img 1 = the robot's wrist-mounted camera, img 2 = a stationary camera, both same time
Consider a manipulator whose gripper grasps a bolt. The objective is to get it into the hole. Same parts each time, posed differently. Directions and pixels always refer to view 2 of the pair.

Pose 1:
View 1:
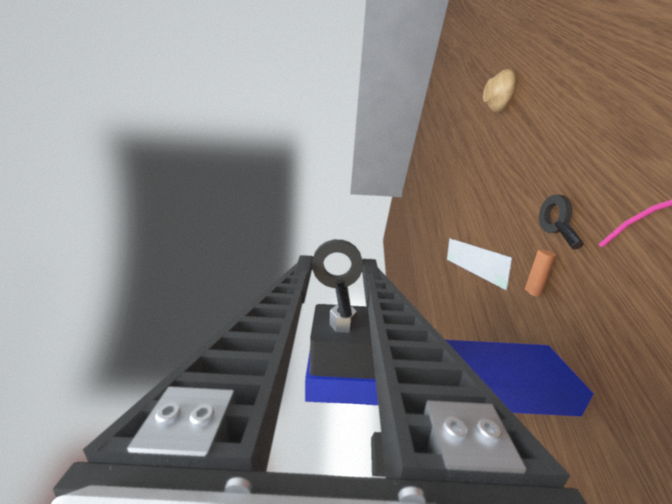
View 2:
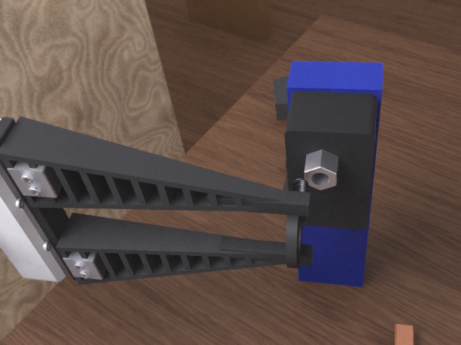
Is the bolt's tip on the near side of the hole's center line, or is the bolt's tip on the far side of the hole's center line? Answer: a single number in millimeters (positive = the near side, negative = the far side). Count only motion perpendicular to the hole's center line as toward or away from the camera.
-2.4
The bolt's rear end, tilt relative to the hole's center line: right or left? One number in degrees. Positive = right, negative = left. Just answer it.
1
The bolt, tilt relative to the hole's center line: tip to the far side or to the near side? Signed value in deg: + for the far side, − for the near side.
12

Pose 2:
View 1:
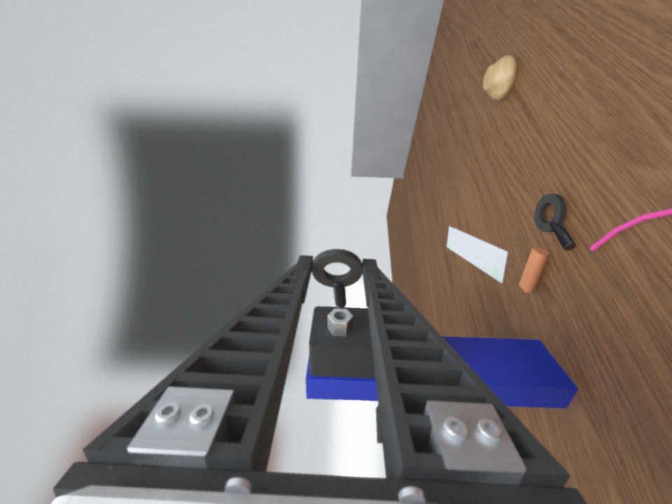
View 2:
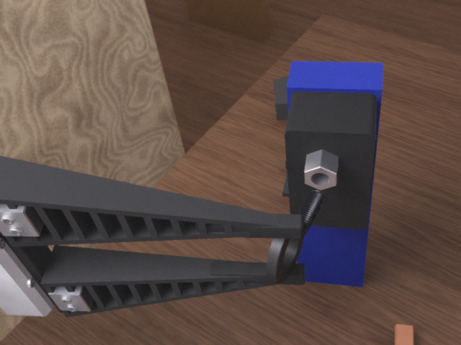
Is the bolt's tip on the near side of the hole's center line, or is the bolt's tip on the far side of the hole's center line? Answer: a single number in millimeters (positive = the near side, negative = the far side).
-0.1
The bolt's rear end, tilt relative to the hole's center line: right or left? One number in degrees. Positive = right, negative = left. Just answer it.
-18
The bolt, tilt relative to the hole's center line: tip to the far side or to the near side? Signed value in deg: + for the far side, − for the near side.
4

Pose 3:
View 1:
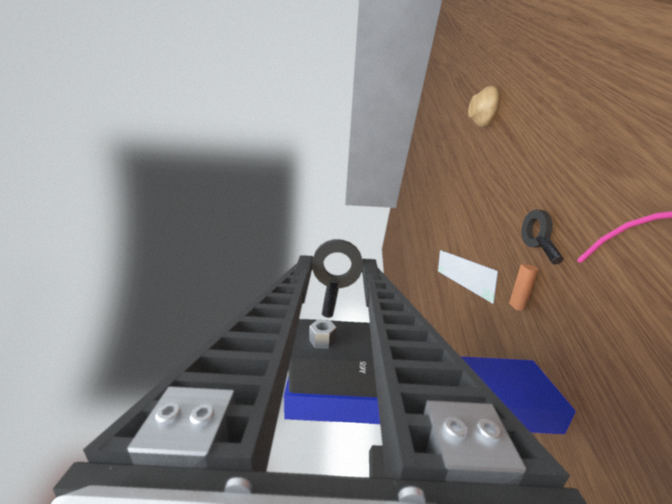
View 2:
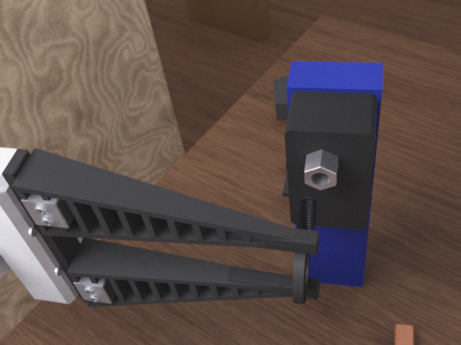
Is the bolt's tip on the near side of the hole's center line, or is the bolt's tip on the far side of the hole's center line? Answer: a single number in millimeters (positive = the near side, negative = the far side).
-3.0
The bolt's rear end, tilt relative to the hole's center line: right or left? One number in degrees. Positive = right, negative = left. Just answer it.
1
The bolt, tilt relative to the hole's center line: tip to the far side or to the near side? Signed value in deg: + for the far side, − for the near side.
-8

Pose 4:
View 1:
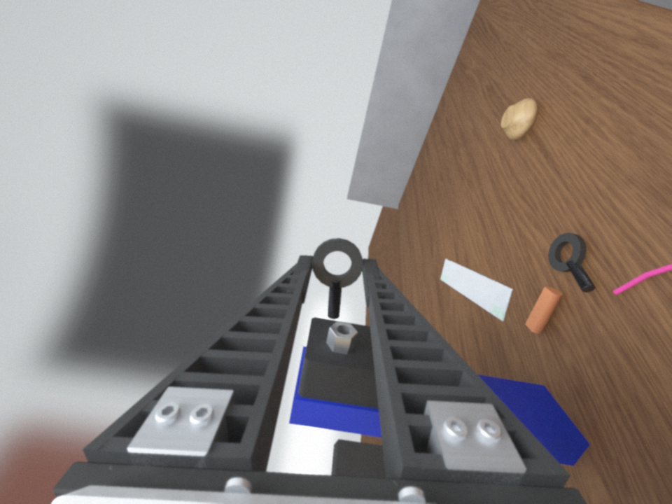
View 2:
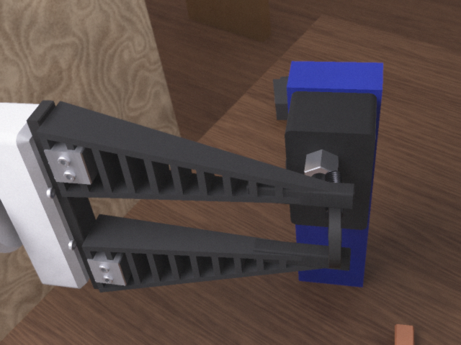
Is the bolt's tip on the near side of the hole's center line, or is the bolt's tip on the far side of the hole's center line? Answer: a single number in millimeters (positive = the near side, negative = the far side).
7.8
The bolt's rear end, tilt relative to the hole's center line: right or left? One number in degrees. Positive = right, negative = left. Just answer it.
4
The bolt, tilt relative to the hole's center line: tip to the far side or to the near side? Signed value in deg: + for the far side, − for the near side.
7

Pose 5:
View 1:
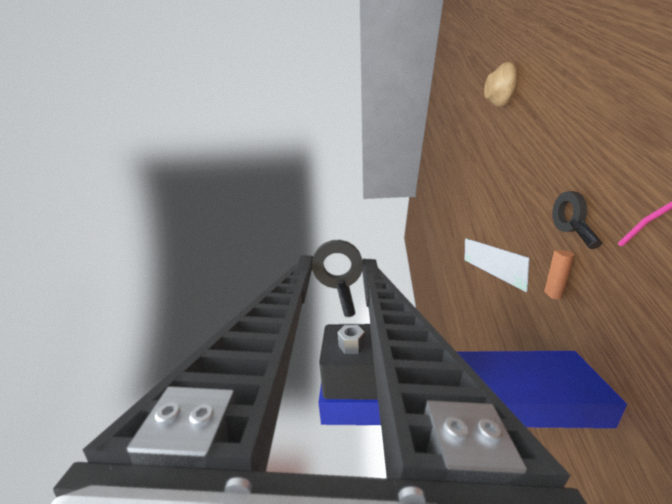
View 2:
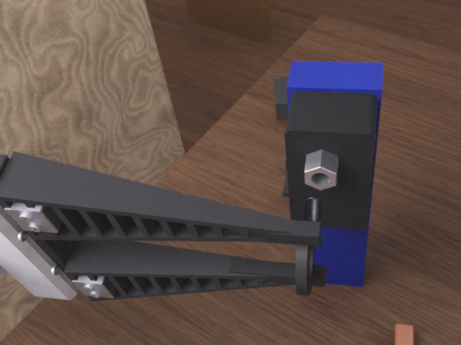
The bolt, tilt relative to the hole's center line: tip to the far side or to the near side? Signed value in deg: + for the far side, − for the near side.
10
